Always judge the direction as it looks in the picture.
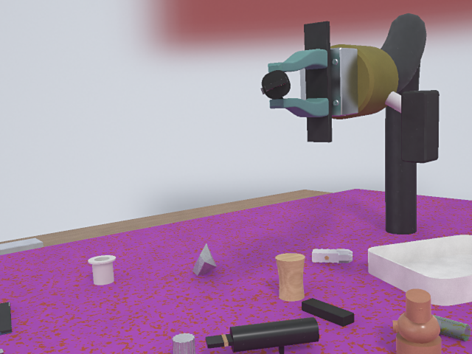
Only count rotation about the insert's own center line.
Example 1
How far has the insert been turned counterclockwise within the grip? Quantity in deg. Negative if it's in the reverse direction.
19
